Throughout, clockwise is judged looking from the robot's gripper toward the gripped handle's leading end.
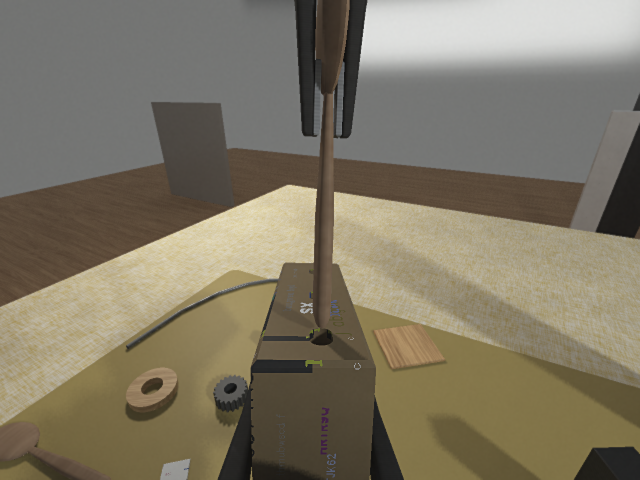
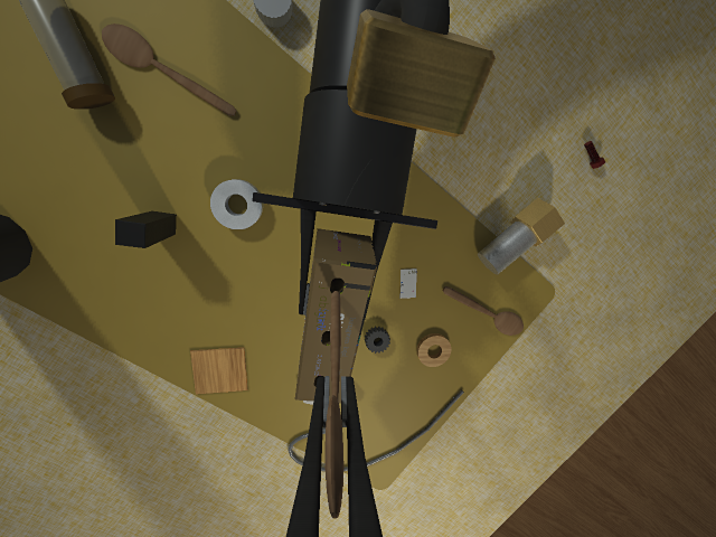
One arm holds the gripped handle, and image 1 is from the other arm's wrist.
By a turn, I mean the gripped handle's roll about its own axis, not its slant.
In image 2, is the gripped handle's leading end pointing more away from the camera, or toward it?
Away
